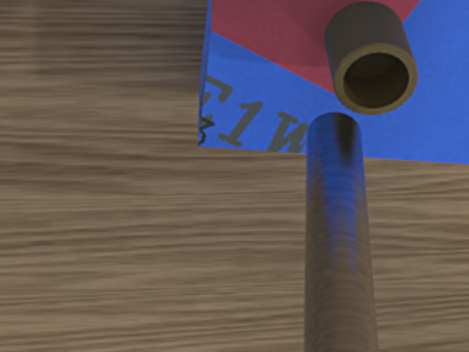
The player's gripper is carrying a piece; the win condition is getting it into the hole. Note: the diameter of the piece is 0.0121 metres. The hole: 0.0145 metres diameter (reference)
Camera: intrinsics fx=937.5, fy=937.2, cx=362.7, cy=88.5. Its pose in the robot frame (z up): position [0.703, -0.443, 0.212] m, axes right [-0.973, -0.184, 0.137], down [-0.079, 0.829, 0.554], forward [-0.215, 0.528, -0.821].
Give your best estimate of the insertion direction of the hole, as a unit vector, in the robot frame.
[0.00, 0.00, -1.00]
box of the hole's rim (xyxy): [342, 52, 409, 108]
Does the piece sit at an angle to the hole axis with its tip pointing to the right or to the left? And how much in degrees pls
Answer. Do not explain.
5° right
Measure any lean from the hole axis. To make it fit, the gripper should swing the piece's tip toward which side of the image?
Left
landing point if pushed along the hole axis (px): (332, 125)
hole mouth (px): (376, 81)
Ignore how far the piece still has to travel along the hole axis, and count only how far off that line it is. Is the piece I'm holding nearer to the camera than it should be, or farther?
It's farther than it should be.
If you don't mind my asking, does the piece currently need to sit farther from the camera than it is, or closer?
closer
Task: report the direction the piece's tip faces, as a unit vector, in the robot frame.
[-0.10, 0.05, -0.99]
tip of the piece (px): (334, 135)
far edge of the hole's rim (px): (381, 107)
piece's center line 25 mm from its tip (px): (336, 205)
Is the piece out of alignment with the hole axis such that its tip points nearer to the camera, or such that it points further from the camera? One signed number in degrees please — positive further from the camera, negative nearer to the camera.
5
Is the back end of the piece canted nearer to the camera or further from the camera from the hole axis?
nearer
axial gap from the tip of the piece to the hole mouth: 3.8 mm
